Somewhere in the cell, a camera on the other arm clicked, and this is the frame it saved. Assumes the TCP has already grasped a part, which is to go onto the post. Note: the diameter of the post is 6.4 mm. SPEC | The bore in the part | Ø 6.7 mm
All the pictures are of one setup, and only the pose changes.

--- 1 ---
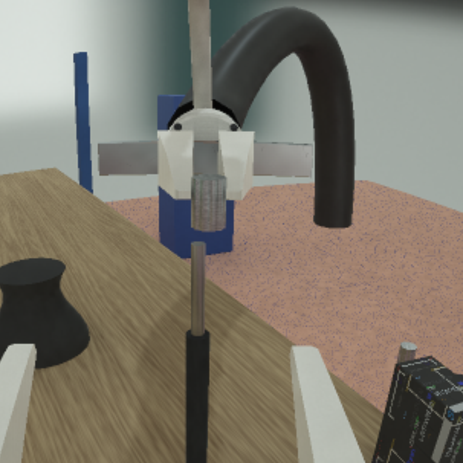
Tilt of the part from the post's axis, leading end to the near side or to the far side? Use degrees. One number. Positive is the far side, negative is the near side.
0
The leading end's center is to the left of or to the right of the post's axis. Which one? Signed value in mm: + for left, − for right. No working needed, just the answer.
-4.3
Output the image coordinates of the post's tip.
(198, 243)
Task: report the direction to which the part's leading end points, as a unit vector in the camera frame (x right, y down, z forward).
[0.00, 0.88, 0.47]

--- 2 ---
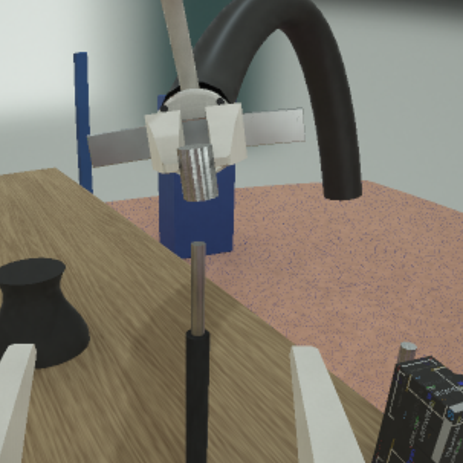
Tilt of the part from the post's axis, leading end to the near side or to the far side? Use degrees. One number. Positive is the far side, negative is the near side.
0
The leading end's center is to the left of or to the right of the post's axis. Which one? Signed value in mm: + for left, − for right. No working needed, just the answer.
-1.1
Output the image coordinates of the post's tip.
(198, 243)
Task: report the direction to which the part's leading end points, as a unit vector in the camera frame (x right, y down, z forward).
[0.13, 0.87, 0.47]

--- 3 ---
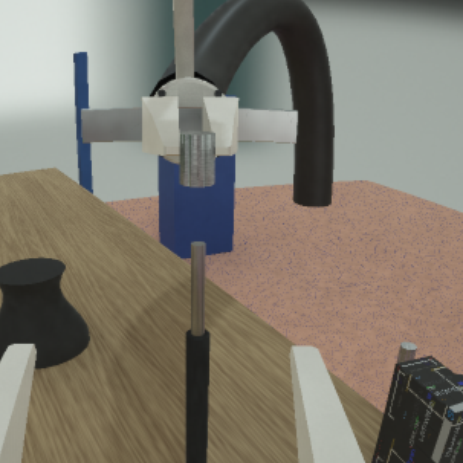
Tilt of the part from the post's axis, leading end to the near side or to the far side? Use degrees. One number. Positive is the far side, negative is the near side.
1
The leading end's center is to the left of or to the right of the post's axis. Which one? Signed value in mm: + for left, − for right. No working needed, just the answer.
0.8
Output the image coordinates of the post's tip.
(198, 243)
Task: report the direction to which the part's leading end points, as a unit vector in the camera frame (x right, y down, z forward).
[-0.01, 0.87, 0.49]
